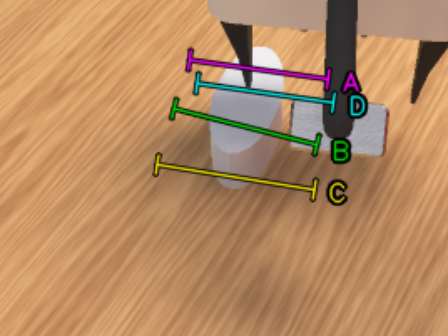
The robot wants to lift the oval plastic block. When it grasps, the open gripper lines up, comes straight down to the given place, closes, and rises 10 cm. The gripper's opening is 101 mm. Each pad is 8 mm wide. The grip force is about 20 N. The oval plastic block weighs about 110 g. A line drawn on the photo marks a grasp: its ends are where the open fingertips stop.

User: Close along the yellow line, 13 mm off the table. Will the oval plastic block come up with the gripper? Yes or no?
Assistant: No
